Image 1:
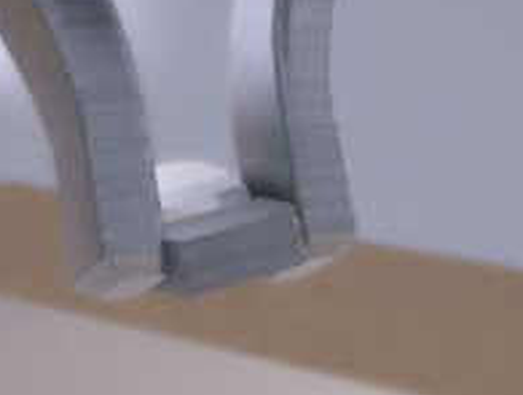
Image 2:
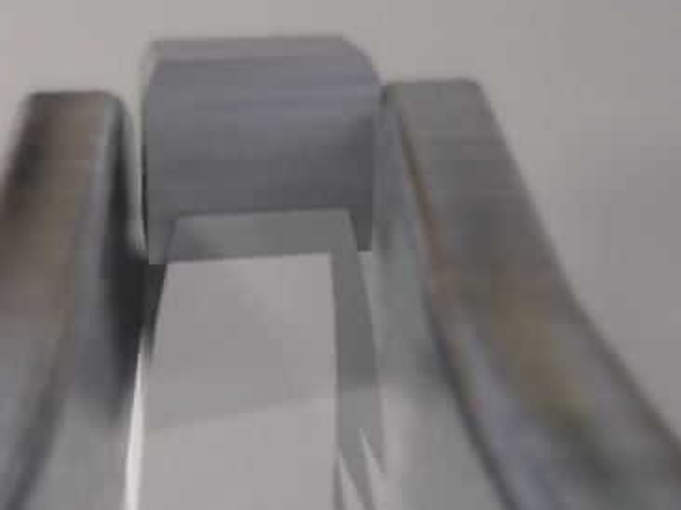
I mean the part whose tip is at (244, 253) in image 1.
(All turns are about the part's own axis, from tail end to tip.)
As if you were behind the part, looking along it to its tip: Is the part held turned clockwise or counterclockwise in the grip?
Clockwise
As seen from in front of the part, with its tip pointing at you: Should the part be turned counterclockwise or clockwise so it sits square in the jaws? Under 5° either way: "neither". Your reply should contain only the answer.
Clockwise
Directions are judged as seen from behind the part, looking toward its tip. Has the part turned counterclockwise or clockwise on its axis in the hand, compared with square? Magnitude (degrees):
Clockwise, 10°
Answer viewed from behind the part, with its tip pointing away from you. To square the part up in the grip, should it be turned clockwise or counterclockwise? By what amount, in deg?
Counterclockwise, 10°
